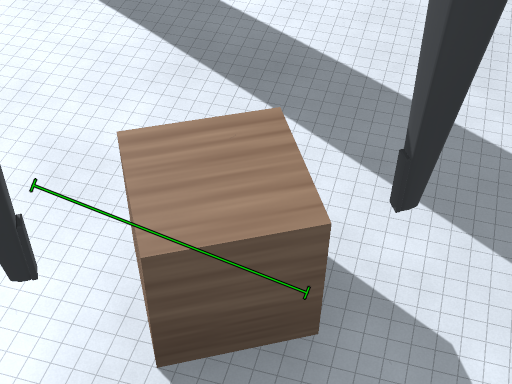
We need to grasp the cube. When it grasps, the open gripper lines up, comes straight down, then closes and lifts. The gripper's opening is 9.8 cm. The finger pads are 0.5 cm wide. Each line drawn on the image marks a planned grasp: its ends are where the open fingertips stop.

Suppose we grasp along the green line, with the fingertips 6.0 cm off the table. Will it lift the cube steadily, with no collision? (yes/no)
no
